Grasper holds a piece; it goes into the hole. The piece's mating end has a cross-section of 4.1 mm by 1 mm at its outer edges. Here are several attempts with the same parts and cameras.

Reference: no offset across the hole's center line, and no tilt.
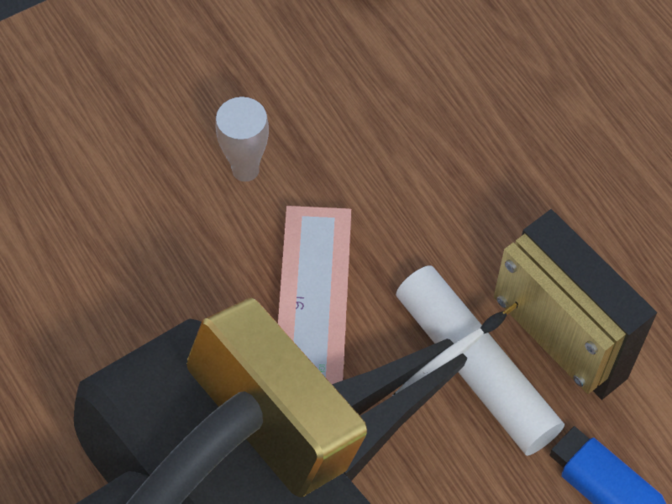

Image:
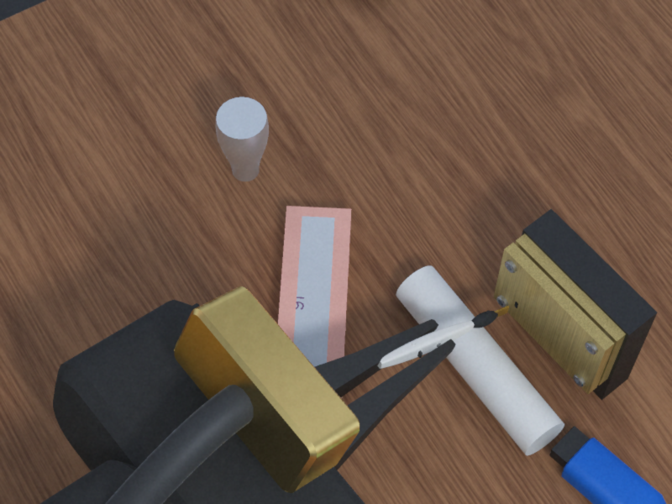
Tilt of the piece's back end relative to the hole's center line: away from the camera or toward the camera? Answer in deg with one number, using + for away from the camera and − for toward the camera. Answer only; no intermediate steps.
-14
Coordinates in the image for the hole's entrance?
(516, 304)
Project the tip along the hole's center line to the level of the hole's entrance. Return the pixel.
(517, 301)
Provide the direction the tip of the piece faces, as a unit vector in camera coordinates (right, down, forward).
[0.81, -0.30, 0.51]

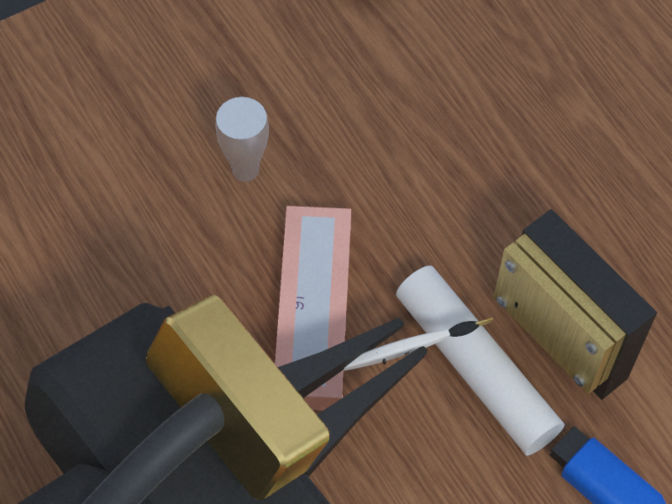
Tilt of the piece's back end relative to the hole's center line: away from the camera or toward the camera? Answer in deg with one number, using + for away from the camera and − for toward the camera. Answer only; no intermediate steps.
3
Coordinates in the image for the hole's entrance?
(516, 304)
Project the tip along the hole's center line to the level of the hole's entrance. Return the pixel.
(516, 300)
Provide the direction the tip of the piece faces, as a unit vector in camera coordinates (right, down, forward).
[0.94, -0.28, 0.21]

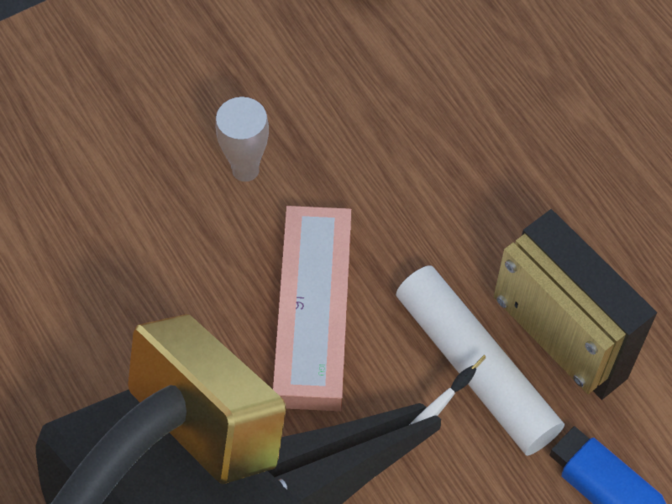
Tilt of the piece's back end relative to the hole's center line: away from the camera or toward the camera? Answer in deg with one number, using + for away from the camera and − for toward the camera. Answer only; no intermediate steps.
10
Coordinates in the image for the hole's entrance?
(516, 304)
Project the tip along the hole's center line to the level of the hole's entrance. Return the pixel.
(532, 319)
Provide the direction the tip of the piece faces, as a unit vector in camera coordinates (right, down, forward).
[0.70, -0.70, 0.15]

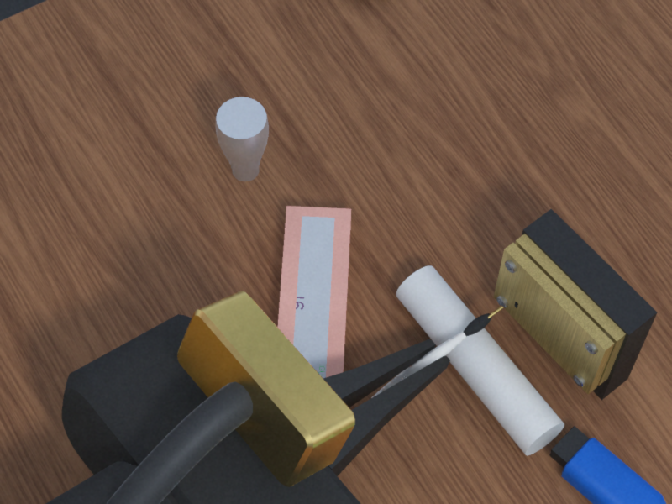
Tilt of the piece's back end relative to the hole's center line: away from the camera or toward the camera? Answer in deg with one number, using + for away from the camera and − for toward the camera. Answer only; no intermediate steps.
21
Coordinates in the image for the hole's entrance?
(516, 304)
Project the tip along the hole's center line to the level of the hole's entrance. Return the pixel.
(511, 299)
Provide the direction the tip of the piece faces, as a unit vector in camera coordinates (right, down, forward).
[0.81, -0.59, -0.04]

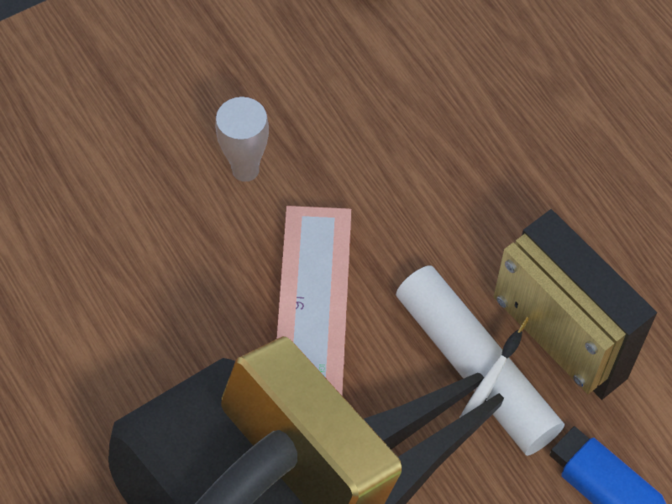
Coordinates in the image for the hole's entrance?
(516, 304)
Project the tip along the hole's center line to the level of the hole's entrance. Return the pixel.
(528, 317)
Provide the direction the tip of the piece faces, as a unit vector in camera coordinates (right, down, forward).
[0.53, -0.81, 0.24]

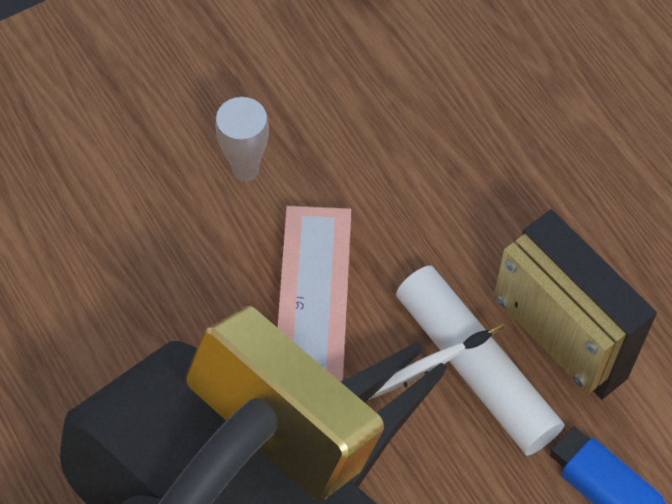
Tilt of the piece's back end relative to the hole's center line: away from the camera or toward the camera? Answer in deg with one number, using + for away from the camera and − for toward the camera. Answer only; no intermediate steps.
3
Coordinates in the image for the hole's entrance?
(516, 304)
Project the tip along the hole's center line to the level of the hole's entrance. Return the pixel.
(521, 312)
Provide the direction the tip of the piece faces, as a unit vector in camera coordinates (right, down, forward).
[0.88, -0.42, 0.24]

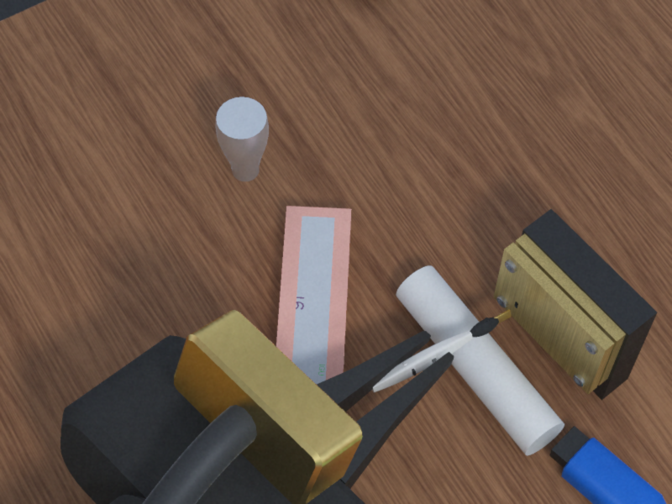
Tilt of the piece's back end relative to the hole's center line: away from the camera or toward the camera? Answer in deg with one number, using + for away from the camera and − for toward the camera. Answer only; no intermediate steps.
2
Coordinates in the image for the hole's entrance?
(516, 304)
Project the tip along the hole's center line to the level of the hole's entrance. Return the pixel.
(520, 305)
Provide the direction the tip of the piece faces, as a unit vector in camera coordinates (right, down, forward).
[0.86, -0.44, 0.25]
